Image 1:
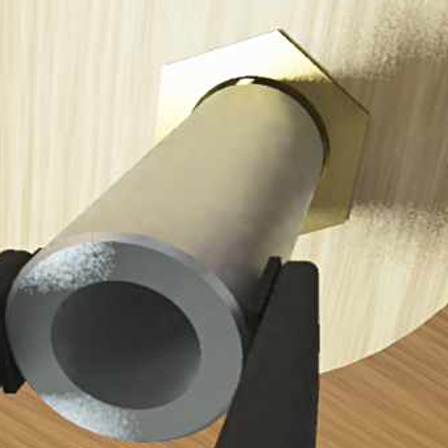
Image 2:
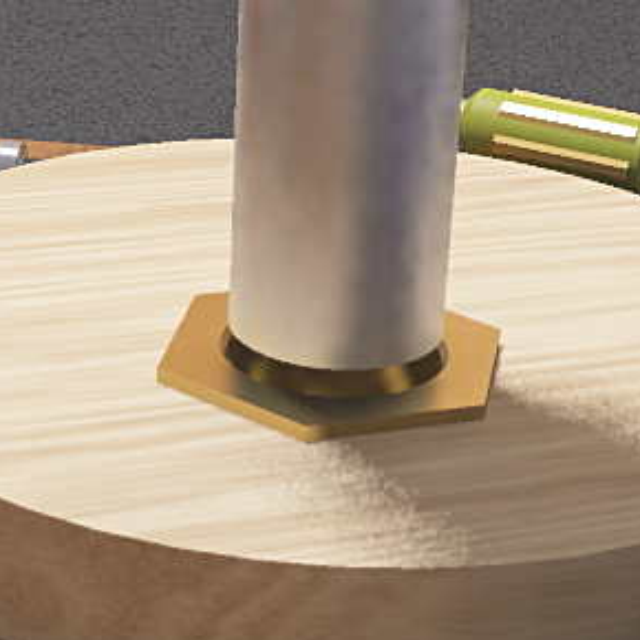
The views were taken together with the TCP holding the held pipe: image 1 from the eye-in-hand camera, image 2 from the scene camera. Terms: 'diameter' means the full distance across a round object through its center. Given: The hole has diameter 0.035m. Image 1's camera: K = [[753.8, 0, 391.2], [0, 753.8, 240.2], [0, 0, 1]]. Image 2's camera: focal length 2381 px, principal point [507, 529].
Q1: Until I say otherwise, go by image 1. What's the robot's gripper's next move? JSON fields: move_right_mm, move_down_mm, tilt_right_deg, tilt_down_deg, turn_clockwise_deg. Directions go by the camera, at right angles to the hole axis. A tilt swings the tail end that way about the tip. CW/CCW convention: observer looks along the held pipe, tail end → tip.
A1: {"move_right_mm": 0.0, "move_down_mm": 0.0, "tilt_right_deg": 0, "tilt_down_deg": 0, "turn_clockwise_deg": 0}
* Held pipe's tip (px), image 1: [254, 152]
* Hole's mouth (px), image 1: [257, 148]
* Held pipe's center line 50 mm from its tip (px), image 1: [202, 232]
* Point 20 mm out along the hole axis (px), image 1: [240, 173]
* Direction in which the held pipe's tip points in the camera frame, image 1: [0.03, -0.41, 0.91]
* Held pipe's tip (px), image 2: [336, 324]
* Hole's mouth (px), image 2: [334, 347]
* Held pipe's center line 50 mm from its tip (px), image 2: [353, 21]
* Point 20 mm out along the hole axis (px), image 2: [341, 232]
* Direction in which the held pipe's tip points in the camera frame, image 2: [-0.09, 0.88, 0.47]
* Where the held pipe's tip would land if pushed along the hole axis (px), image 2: [334, 347]
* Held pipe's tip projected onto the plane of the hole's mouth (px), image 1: [257, 148]
